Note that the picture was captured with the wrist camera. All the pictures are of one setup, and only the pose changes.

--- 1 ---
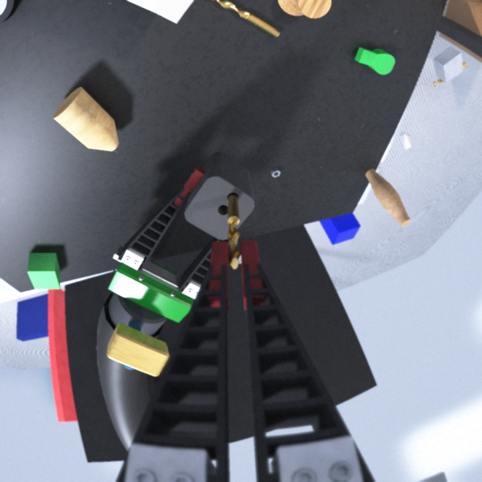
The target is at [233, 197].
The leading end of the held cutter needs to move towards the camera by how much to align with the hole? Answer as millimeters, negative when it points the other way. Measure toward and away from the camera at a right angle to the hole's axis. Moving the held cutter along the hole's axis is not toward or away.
0

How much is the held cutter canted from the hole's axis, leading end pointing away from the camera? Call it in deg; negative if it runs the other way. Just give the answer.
0
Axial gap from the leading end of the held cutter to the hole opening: 2 mm

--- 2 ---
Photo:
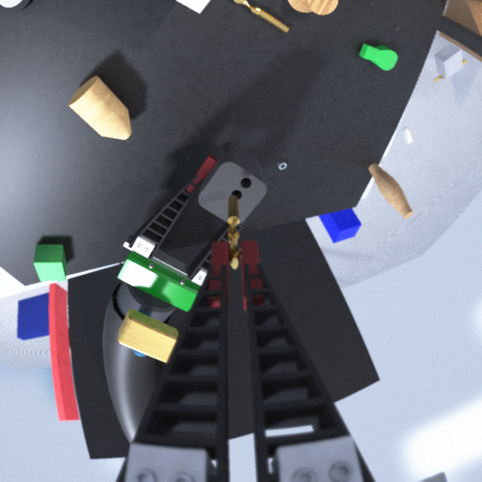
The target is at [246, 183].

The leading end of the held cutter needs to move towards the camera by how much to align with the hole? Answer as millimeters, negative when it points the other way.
+6

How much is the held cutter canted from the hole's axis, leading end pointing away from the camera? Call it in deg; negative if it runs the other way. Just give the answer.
0
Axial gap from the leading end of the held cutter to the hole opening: 12 mm

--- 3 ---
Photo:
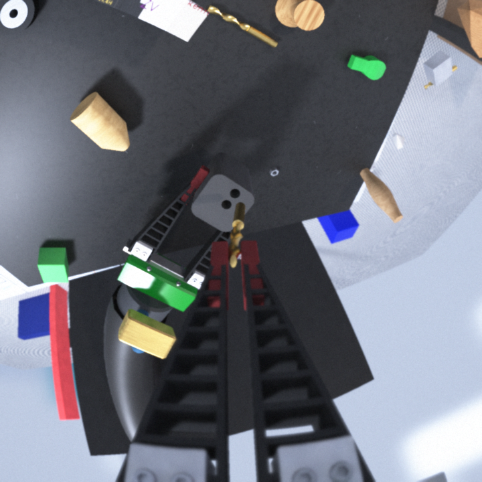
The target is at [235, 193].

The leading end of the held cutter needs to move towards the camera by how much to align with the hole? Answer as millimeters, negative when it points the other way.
-1

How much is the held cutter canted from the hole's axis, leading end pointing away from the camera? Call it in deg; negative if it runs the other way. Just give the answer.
+6
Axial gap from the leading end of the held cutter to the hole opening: 24 mm
